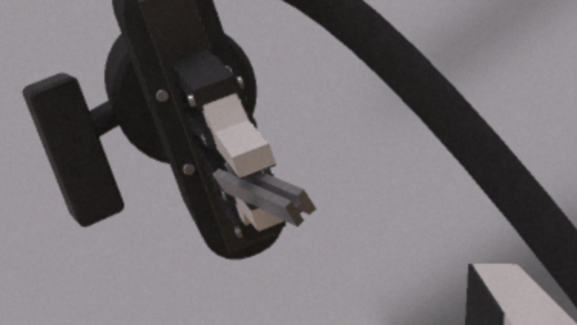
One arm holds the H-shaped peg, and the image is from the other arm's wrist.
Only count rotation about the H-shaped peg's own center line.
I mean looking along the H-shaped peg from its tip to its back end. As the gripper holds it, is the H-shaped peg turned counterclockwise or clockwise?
counterclockwise

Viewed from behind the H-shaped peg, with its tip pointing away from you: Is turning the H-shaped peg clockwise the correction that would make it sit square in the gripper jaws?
no
